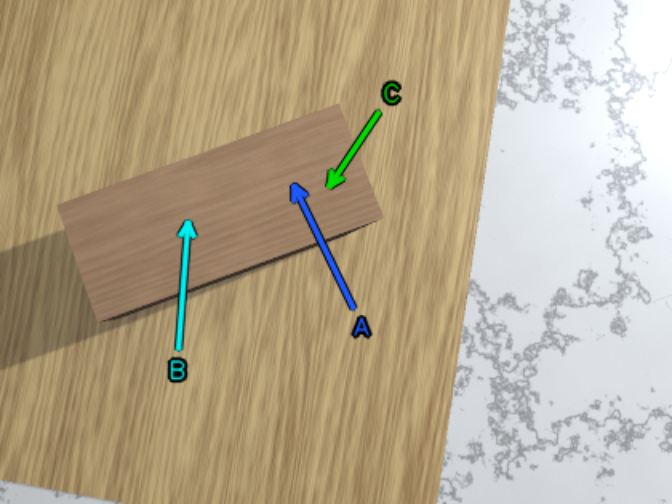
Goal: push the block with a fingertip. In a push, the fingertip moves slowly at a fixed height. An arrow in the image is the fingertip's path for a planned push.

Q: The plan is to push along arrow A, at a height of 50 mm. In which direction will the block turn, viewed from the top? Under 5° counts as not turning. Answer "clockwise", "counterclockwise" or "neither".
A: counterclockwise
